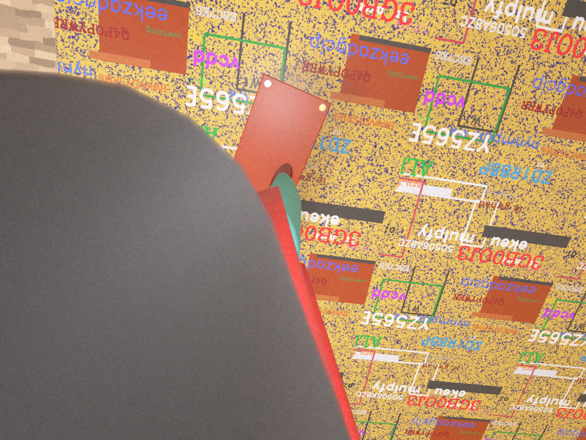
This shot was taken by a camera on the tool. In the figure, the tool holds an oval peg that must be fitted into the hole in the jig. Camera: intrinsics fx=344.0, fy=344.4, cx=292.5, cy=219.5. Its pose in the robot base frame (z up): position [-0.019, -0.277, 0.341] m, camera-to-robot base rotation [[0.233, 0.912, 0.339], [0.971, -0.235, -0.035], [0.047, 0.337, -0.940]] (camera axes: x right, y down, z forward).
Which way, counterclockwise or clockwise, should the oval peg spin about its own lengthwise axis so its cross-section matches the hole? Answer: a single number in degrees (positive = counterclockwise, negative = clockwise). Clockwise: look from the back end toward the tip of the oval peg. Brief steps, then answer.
Across its tip, its midline runs from (279, 199) to (297, 193)
Matched to the hole, that would run from (279, 192) to (297, 199)
So it's rolled about 40° counterclockwise
So: -40

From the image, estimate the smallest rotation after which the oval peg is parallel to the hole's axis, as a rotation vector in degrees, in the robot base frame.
[-3, 6, 0]

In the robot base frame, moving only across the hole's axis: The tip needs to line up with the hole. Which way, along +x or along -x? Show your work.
Move right ≈ -5.4 mm, along [0.23, 0.97, 0.00]
Move down in the image ≈ -0.2 mm, along [0.97, -0.23, 0.00]
x: -5.4 × 0.23 + -0.2 × 0.97 = -1.4 mm
So: -x

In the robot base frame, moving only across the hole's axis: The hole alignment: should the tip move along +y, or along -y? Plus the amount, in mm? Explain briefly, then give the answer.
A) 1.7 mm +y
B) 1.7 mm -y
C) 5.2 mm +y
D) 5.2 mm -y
Move right ≈ -5.4 mm, along [0.23, 0.97, 0.00]
Move down in the image ≈ -0.2 mm, along [0.97, -0.23, 0.00]
y: -5.4 × 0.97 + -0.2 × -0.23 = -5.2 mm
So: D

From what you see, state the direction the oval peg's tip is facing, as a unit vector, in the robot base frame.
[0.11, 0.05, -0.99]

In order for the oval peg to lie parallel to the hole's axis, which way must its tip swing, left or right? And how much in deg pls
4° left

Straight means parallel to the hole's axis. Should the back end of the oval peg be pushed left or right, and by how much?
Right, 4°

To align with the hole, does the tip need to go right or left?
left

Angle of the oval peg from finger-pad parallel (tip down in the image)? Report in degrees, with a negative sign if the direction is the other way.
7

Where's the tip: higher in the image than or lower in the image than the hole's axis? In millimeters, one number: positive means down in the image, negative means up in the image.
0.2

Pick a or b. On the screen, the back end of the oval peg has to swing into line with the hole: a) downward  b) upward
a

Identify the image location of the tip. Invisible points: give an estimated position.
(288, 196)

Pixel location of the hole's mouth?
(280, 183)

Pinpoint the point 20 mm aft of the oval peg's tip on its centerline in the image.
(287, 201)

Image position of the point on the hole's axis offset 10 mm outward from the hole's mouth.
(280, 186)

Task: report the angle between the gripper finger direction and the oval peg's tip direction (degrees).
7

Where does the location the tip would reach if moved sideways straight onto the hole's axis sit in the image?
(281, 196)

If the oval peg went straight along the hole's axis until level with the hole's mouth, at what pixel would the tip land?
(287, 184)

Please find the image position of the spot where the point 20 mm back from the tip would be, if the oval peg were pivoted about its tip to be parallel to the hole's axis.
(289, 204)
